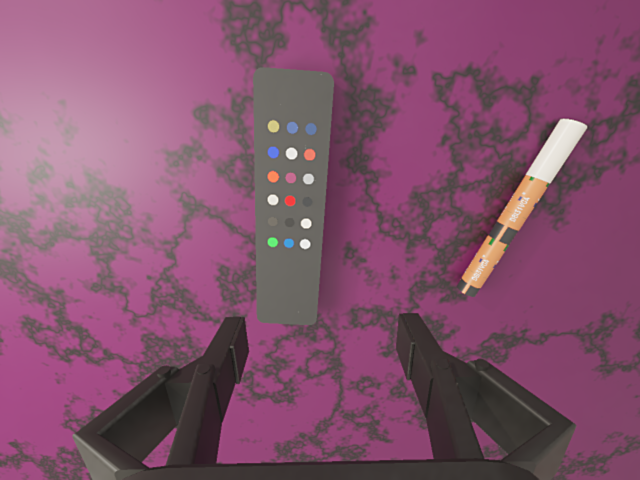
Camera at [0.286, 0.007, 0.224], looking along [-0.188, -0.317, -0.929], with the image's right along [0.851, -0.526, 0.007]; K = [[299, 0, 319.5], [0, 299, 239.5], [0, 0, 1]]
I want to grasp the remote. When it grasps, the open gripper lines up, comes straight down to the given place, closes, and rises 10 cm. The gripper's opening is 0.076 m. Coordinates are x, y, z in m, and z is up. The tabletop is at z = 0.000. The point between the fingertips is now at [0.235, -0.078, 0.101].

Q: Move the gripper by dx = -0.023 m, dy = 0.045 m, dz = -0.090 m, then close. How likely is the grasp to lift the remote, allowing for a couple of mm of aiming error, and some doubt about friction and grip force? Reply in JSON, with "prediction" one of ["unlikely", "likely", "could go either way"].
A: {"prediction": "unlikely"}

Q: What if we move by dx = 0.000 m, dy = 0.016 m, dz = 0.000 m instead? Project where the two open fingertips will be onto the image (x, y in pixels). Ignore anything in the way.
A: [227, 312] and [382, 308]

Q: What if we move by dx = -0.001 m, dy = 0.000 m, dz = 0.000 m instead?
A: [245, 335] and [395, 331]

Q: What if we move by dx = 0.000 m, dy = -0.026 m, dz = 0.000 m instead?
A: [276, 367] and [418, 364]

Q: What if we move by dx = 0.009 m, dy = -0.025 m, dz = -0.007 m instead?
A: [290, 349] and [429, 346]
